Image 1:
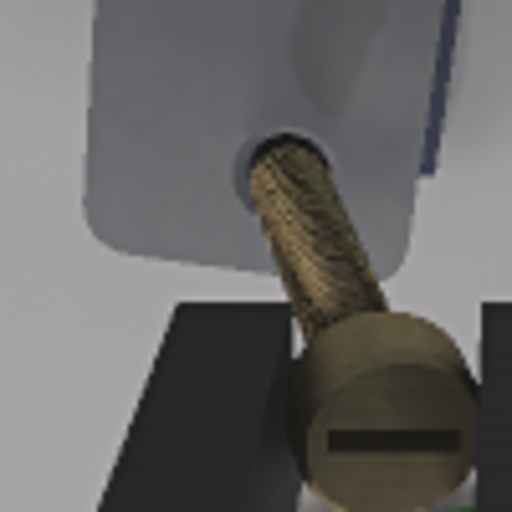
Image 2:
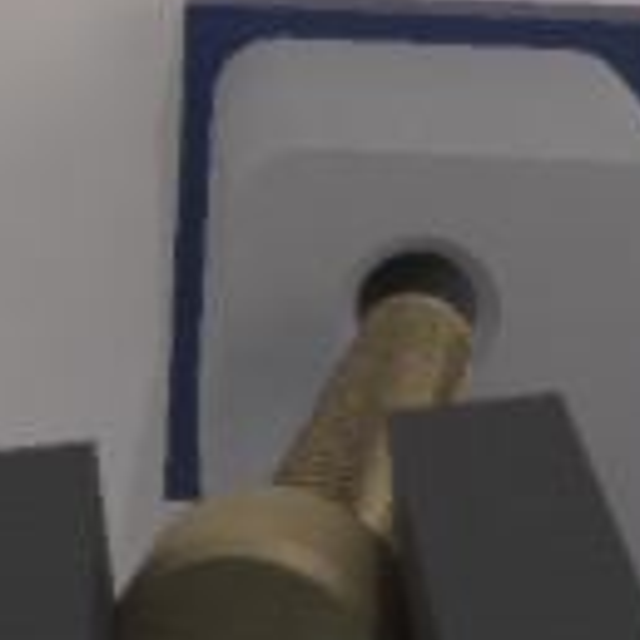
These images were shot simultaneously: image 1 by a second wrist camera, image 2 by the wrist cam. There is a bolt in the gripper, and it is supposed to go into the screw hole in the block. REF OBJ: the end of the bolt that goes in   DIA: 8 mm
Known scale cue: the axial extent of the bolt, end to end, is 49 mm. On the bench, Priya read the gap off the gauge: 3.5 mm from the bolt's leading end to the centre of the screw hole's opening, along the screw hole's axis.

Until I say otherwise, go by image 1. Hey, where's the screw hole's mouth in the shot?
[287, 177]
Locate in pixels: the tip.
[288, 181]
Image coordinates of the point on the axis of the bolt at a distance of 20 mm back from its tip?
[325, 271]
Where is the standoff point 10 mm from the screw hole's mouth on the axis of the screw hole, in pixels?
[276, 220]
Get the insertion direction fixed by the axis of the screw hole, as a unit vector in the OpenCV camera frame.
[0.00, -0.45, 0.89]
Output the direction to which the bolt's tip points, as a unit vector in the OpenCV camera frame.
[-0.27, -0.44, 0.86]
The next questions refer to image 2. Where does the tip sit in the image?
[416, 348]
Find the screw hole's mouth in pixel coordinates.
[417, 314]
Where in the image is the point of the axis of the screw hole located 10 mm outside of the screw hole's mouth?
[434, 363]
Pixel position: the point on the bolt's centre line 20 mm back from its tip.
[359, 460]
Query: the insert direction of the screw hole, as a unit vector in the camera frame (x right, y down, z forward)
[0.02, -0.21, 0.98]
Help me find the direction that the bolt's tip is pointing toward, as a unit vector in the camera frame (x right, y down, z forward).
[0.29, -0.23, 0.93]
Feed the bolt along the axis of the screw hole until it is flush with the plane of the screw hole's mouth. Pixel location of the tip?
[410, 331]
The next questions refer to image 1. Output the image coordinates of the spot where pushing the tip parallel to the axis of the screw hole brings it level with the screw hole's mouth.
[292, 167]
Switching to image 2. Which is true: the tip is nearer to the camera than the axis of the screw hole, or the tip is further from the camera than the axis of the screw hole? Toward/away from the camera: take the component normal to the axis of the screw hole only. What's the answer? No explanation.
Further
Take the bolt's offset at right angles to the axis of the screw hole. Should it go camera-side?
Yes.
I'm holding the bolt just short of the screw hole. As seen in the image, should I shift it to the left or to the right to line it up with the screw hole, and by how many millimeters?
To the right, 0.8 mm
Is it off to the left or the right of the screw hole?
left
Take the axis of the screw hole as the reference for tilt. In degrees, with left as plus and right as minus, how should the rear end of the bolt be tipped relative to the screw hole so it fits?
-15°
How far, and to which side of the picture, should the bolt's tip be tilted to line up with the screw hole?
15° to the left
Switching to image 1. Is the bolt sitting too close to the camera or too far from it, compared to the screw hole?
Too close
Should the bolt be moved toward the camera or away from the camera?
away from the camera
